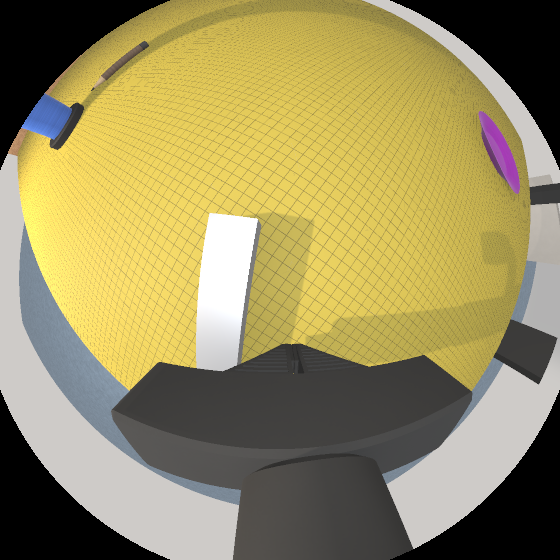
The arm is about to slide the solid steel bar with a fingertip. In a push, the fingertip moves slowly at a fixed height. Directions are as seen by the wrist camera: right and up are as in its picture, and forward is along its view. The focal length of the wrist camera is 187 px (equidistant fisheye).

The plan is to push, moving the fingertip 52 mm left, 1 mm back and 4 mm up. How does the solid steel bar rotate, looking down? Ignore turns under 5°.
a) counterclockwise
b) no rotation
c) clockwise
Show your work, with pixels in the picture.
The push goes from (291, 350) to (216, 343).
In the picture, it goes mostly left.
The center of mass is at (222, 322).
The push's line passes below the center of mass.
Pushing left, below the center of mass, turns it clockwise.
Answer: c

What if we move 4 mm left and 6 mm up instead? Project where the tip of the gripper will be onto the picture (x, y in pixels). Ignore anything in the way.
(286, 341)
